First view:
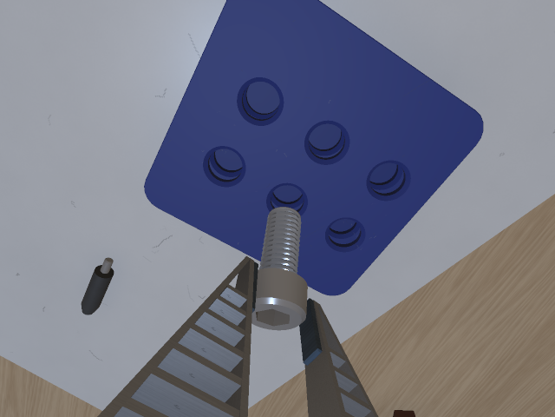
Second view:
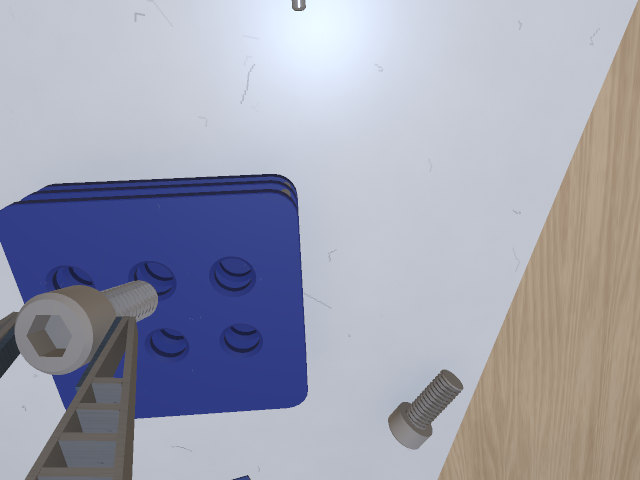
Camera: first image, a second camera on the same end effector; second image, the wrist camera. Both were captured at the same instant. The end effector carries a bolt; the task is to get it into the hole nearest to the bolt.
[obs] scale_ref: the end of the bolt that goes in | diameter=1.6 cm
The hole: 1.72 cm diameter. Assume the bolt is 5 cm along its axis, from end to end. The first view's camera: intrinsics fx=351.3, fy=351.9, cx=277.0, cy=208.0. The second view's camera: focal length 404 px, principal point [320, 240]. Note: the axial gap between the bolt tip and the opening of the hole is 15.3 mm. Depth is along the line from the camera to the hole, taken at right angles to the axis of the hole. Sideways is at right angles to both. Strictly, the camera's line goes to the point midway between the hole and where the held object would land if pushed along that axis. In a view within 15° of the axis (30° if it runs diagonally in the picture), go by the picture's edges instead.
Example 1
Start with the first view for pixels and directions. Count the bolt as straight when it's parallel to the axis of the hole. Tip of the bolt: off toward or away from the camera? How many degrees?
Toward, 22°
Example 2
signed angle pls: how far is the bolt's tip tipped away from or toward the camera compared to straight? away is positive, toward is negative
-22°
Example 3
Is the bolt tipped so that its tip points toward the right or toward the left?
Its tip points toward the right.
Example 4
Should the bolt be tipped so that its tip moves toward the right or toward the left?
Its tip should move toward the left.
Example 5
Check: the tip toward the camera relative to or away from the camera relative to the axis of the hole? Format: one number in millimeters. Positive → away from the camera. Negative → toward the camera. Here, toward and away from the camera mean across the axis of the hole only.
0.6
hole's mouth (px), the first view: [287, 202]
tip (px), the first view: [284, 217]
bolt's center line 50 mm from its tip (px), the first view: [272, 317]
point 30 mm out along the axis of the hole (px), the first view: [285, 231]
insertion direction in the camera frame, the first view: [0.05, -0.44, 0.90]
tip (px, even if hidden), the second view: [140, 298]
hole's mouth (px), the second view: [152, 281]
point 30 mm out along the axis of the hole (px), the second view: [127, 321]
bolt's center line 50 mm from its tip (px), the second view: [49, 335]
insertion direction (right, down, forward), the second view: [-0.06, -0.41, 0.91]
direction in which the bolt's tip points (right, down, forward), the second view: [0.09, -0.07, 0.99]
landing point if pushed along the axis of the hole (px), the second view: [152, 280]
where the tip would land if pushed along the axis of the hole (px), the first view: [285, 203]
